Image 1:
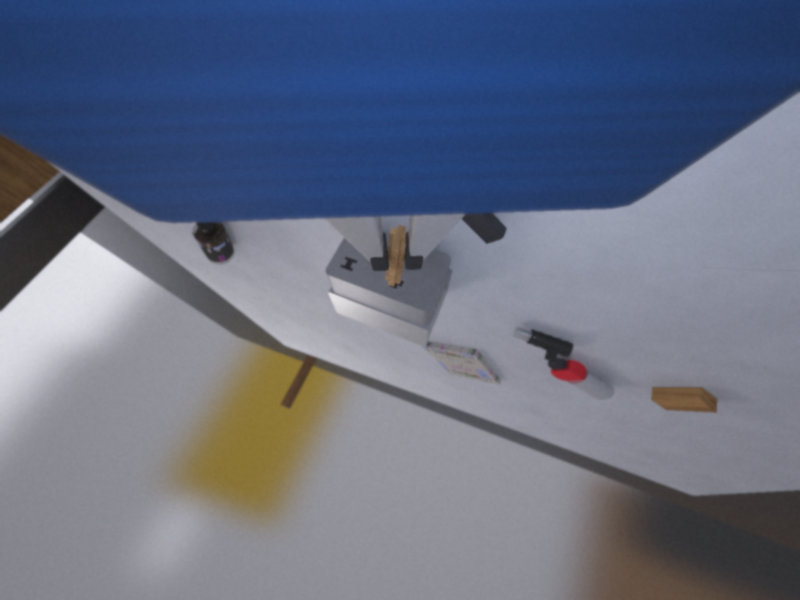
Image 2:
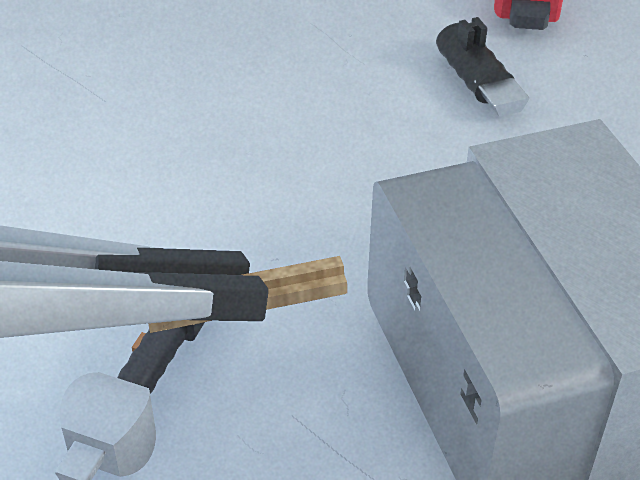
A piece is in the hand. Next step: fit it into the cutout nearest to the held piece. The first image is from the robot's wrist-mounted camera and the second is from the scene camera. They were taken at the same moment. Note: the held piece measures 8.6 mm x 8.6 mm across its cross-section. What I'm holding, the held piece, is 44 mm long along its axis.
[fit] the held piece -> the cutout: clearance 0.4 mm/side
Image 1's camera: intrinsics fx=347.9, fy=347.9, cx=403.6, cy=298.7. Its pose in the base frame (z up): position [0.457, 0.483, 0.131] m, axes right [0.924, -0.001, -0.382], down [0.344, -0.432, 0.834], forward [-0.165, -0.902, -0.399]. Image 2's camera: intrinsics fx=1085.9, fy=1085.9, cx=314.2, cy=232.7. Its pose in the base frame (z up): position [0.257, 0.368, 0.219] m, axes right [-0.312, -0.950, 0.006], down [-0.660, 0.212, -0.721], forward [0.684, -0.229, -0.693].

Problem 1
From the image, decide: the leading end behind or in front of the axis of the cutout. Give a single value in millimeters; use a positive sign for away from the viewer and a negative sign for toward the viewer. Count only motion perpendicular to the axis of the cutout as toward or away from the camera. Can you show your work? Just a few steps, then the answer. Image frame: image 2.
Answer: Image 2: leading end at (342, 275), cutout at (412, 288)
Image 1: leading end at (393, 279), cutout at (395, 281)
Let g be the gap along the axis, d the offset away from image 2's camera, and s the offset downward in image 2
s ≈ -6.6 mm
In image 2 it looks 14.4 mm out along the axis: 0.95 g + 0.3 d = 14.4
In image 1 it looks -1.5 mm across the axis (right is positive): 0.92 d - 0.4 s = -1.5
Solving: g = 16.6 mm, d = -4.5 mm
Final answer: -4.5
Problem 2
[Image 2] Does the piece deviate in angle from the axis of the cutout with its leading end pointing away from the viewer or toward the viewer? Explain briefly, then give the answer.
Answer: Leading end at (342, 275)
10 mm back along its center line: (298, 283)
If it were straight, that would be at (299, 284)
The difference has a component of 0.8 px away from the viewer
At about 0.93 px/mm, that's 0.8 / 0.93 = 0.9 mm
Its back end leans asin(0.9 / 10) = 5° that way, so its leading end points toward the viewer
Final answer: toward
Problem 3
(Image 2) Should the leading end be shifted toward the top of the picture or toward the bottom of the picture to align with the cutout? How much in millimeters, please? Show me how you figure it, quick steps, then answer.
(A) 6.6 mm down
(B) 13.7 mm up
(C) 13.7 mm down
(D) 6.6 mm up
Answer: Leading end at (342, 275), cutout at (412, 288)
Gap along the axis ≈ 16.5 mm
Pushed straight in, it lands at (411, 258)
Its miss has a component of 28.9 px toward the top of the picture
Scale that way ≈ 4.38 px/mm
Offset = 28.9 / 4.38 = 6.6 mm
Final answer: A
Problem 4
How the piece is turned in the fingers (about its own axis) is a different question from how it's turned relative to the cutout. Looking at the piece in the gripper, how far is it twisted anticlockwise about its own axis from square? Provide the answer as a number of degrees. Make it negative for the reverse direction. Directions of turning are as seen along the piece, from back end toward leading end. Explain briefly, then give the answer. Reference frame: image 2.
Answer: Across its leading end, its midline runs from (341, 260) to (343, 289)
Square in the fingers, that would run from (340, 257) to (344, 292)
So it's rolled about 20° clockwise
Final answer: -20
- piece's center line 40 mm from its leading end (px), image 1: (398, 237)
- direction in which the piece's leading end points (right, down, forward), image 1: [-0.09, 0.44, 0.90]
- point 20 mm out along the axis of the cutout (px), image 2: (330, 308)
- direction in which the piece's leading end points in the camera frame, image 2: [0.97, -0.19, 0.14]
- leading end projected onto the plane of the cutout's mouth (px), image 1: (393, 292)
